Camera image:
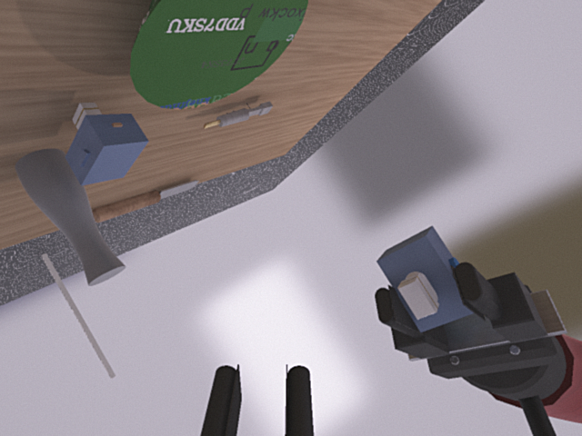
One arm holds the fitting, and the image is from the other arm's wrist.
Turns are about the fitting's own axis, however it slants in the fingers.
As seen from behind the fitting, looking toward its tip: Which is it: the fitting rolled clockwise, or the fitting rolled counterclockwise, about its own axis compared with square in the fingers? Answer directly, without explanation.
Clockwise
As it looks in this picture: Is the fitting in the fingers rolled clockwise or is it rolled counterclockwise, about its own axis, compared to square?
Counterclockwise
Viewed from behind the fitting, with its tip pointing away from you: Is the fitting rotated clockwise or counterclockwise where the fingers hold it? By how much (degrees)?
7° clockwise
